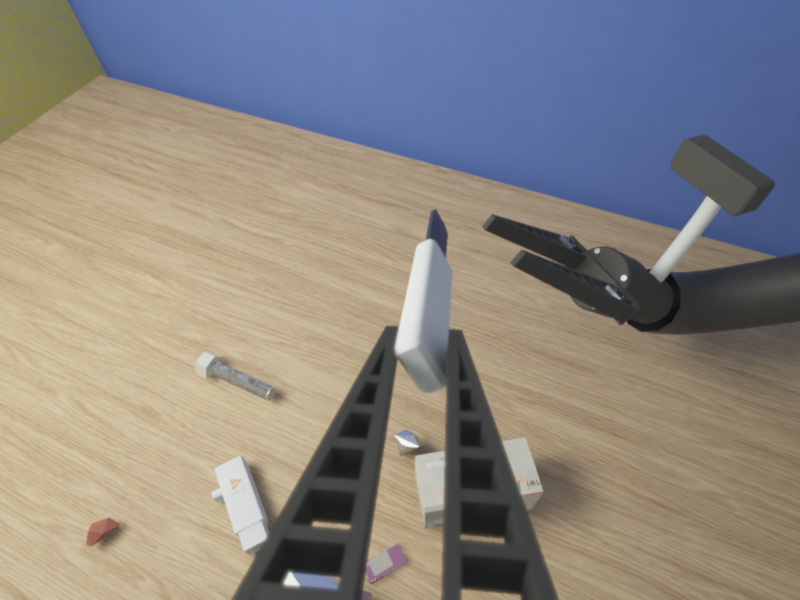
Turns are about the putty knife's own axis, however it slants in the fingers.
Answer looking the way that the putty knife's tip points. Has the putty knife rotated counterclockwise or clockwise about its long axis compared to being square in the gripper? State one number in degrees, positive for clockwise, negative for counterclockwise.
-31
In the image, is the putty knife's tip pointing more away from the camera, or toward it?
Away
